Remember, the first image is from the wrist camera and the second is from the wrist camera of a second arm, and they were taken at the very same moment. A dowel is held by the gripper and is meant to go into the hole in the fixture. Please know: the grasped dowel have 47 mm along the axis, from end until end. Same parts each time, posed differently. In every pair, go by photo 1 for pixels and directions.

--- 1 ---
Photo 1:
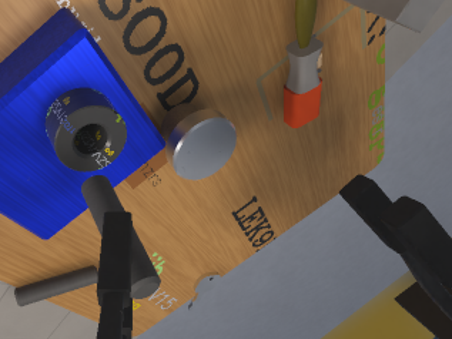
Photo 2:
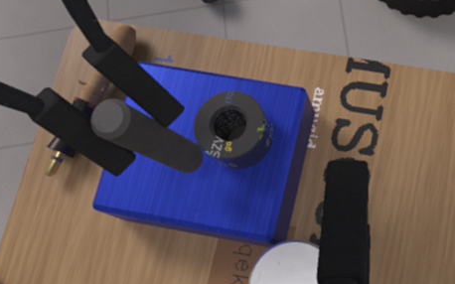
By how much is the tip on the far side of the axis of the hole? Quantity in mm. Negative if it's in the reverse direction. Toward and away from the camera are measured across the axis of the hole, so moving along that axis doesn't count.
+16.3
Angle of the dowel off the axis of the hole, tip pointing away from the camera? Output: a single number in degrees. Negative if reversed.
-4.9

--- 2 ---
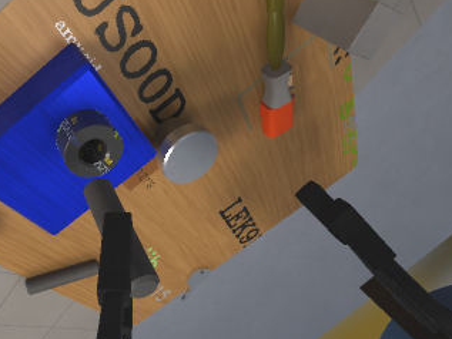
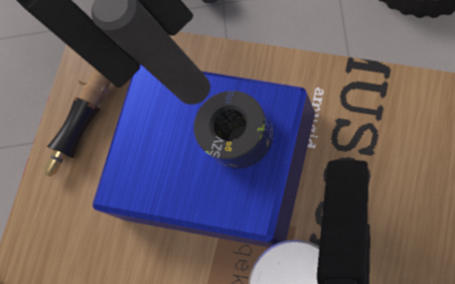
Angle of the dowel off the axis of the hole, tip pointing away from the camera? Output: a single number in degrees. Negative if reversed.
-0.8
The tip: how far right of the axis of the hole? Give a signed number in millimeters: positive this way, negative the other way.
-5.7

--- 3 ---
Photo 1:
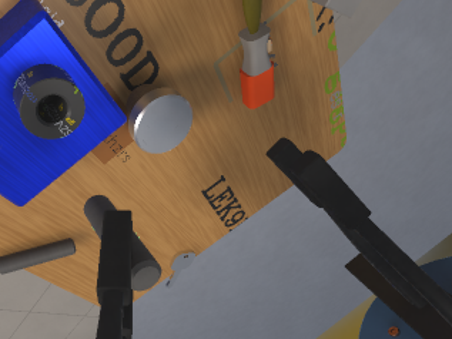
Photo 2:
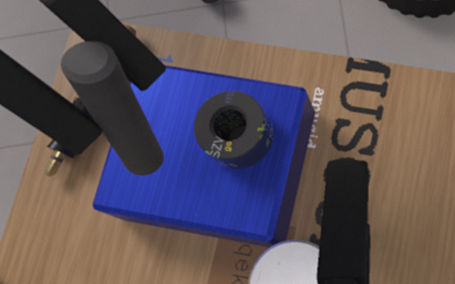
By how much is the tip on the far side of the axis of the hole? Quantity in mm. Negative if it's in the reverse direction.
+25.5
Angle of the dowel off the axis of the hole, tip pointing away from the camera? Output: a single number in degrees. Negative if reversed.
+13.5

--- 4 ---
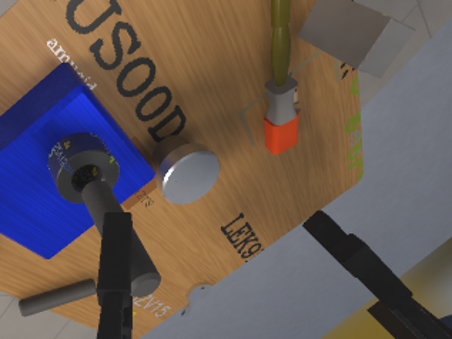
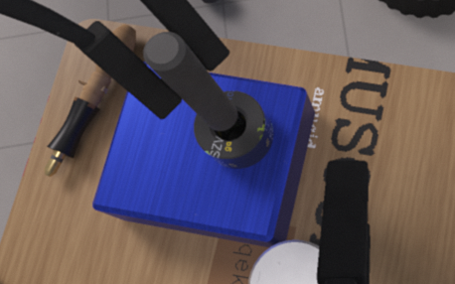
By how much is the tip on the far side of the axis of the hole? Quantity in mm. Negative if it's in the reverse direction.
0.0
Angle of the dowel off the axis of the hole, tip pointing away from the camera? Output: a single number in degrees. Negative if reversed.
0.0
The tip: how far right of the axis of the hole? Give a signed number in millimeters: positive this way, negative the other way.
0.0
